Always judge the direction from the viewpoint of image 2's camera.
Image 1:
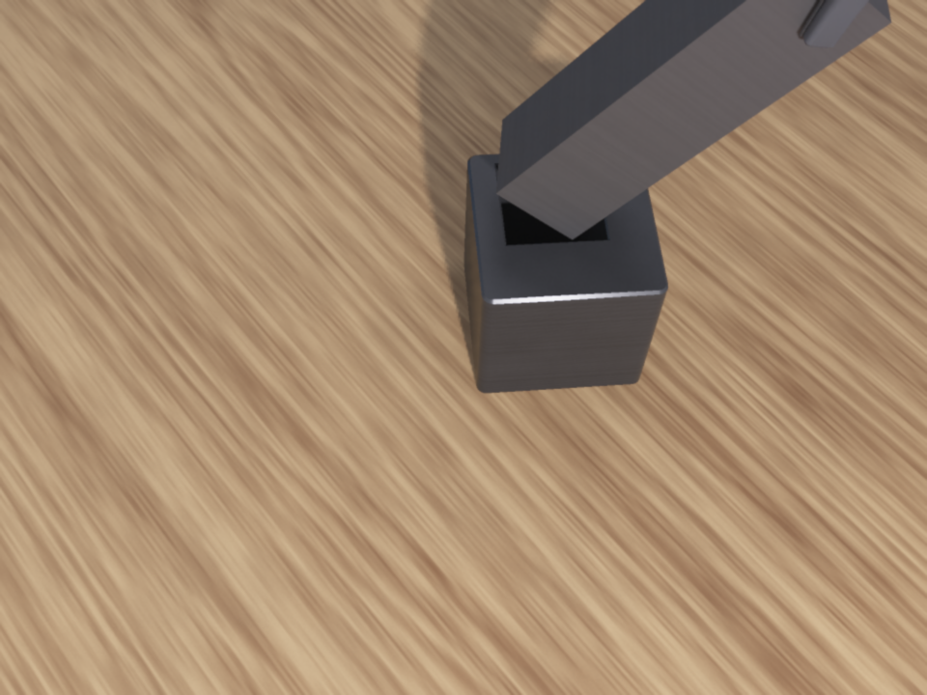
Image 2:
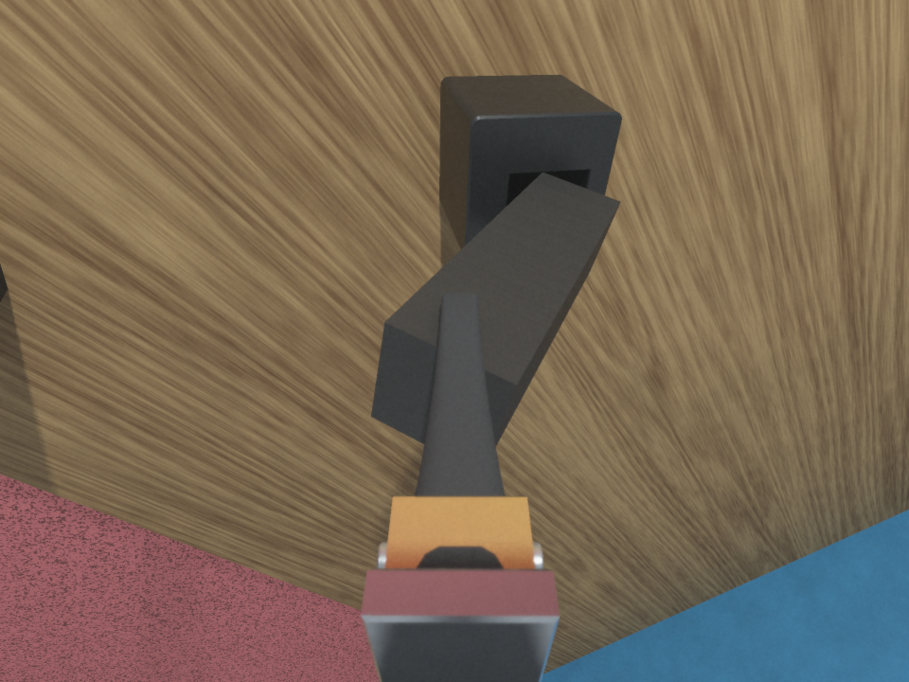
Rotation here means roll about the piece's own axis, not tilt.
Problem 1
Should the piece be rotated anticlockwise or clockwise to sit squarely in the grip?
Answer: anticlockwise

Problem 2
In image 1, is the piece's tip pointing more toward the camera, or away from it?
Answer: away

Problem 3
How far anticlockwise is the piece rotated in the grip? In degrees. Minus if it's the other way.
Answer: -11.2
